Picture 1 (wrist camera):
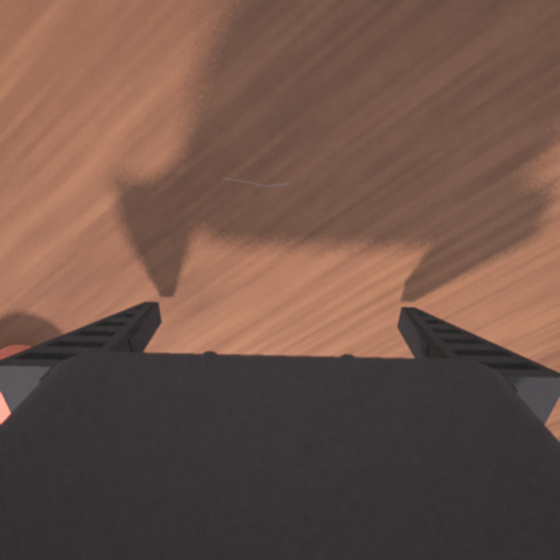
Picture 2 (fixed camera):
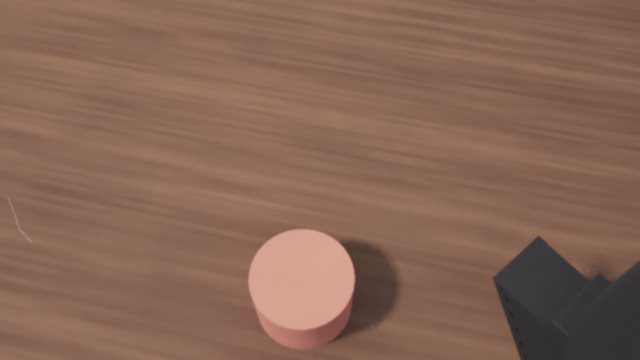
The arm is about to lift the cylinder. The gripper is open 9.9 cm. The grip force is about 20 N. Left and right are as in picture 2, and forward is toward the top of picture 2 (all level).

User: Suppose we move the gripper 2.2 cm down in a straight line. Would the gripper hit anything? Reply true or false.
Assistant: true
